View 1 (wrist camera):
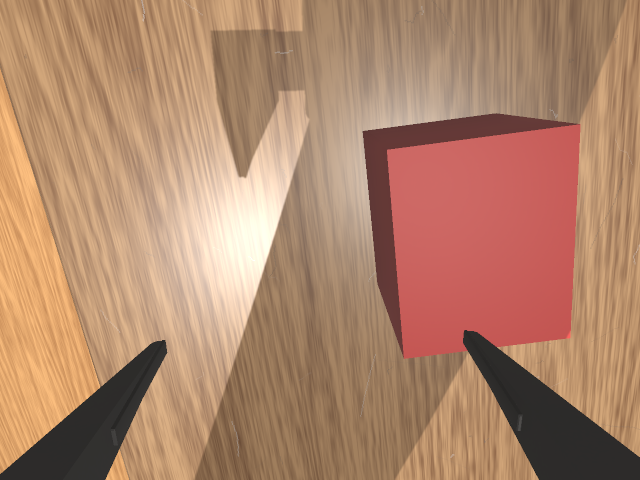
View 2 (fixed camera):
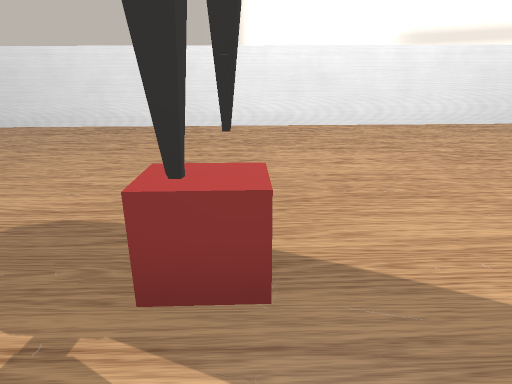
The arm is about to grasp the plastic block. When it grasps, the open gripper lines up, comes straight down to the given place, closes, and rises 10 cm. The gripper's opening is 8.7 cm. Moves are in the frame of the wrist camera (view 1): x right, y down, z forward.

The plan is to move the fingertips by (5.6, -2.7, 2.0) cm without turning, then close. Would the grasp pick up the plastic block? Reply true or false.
false

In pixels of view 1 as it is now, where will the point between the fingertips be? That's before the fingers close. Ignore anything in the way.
(482, 247)

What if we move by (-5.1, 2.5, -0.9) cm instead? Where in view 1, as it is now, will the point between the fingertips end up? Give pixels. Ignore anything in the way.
(130, 440)

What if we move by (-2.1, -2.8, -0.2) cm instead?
(243, 244)

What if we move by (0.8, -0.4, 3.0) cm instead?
(338, 310)

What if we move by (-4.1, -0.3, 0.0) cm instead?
(175, 330)
